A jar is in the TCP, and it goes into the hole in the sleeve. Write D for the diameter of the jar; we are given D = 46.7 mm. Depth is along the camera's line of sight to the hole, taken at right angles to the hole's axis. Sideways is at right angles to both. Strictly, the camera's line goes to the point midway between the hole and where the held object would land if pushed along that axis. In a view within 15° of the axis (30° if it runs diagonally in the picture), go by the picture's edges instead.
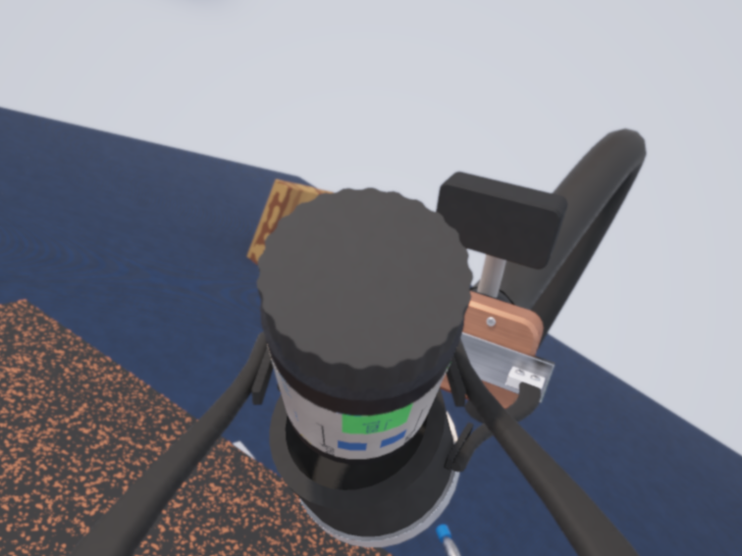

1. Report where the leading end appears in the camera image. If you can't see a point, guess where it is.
(356, 392)
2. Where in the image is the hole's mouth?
(354, 416)
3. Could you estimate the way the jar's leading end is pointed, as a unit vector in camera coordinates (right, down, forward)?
[-0.04, 0.52, 0.85]
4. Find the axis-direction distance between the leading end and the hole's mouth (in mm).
12
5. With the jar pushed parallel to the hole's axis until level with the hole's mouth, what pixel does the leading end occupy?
(364, 409)
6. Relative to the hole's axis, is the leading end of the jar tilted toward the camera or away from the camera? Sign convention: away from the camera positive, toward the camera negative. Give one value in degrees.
16
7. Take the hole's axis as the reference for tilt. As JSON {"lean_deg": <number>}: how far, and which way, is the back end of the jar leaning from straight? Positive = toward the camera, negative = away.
{"lean_deg": 16}
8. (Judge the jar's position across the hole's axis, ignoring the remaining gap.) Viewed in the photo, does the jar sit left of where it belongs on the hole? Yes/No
No
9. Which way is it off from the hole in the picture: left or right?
Right
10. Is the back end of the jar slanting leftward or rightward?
It slants rightward.
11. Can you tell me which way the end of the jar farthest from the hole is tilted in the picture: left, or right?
Right
